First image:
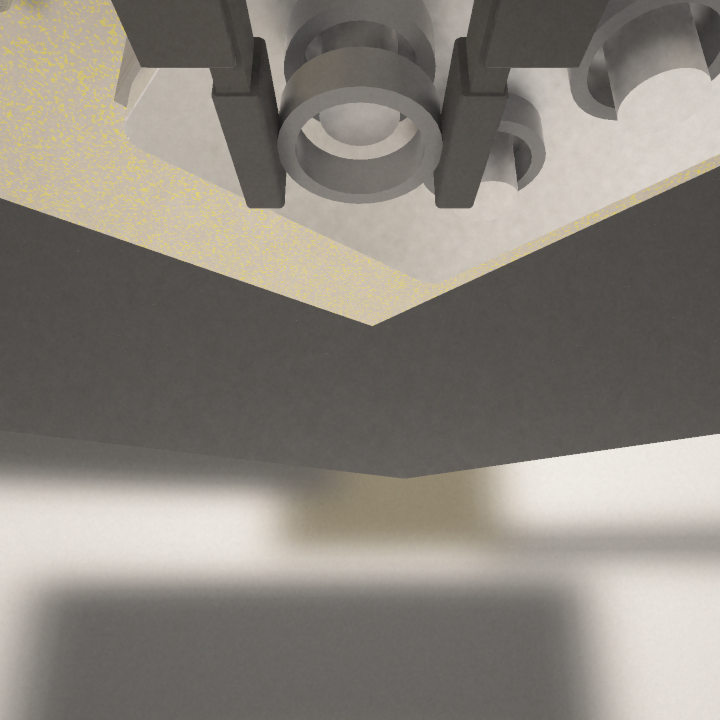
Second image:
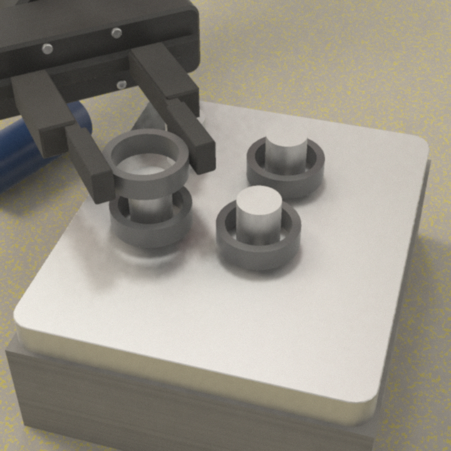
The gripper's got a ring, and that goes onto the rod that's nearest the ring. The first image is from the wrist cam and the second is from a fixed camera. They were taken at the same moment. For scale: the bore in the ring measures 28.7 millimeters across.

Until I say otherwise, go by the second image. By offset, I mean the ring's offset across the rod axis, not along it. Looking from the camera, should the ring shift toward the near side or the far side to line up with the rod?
Near side
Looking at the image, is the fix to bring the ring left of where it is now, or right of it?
The fix is to bring it right.
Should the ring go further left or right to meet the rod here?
right
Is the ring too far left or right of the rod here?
left
